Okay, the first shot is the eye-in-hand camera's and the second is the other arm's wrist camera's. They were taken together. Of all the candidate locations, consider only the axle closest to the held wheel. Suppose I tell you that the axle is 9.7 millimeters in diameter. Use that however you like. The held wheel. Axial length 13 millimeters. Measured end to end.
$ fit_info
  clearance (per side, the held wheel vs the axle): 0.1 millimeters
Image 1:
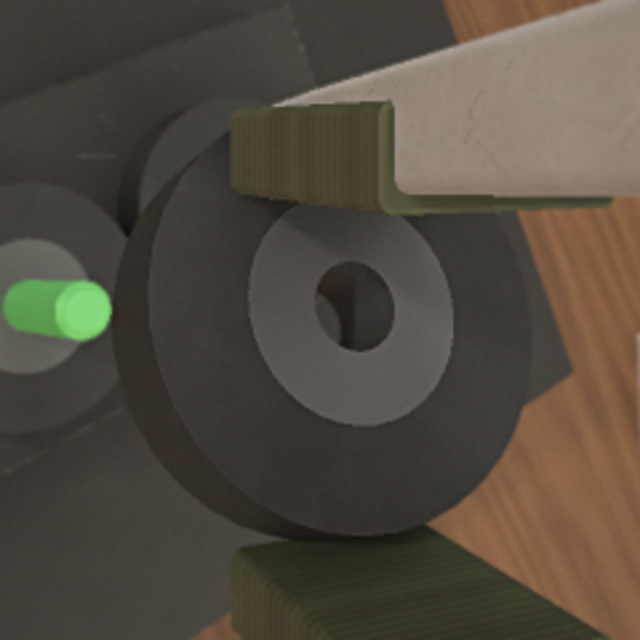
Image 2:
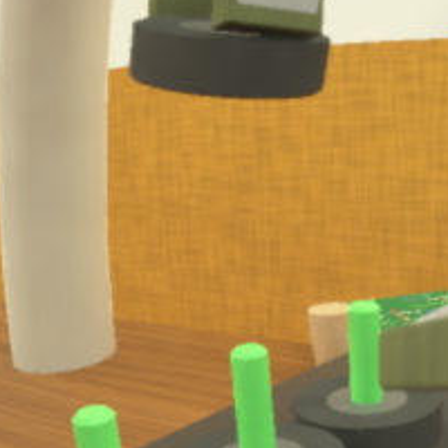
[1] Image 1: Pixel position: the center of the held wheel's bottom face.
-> x=303, y=328
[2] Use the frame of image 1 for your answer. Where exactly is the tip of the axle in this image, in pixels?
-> x=86, y=310
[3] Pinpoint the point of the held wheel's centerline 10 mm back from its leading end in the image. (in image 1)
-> x=343, y=311
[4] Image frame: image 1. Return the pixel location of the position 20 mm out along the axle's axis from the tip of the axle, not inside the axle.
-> x=132, y=315
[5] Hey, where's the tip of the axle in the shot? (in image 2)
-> x=248, y=348
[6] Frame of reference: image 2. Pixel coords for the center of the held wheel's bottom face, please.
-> x=225, y=80
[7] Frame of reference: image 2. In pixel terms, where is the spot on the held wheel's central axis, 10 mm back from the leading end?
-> x=230, y=39
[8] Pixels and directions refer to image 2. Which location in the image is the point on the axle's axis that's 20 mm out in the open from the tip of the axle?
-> x=242, y=271
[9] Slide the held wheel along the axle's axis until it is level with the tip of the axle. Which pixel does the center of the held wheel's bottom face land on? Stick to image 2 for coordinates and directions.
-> x=242, y=349
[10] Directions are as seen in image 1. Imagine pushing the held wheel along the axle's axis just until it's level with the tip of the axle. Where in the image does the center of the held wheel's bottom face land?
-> x=96, y=310
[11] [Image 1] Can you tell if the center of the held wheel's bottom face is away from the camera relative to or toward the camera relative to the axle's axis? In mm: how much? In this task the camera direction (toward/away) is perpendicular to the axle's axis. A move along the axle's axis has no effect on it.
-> 1.7 mm away
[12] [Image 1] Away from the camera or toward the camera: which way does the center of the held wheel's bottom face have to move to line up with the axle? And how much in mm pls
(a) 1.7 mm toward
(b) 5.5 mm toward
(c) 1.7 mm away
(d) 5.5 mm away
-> a
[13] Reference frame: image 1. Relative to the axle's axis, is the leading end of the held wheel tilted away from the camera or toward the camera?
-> away
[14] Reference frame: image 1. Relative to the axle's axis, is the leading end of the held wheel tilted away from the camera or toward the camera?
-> away
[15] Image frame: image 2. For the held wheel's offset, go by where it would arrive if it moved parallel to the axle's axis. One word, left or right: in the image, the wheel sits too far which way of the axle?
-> left
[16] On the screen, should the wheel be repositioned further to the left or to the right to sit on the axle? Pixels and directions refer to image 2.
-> It should be repositioned further to the right.
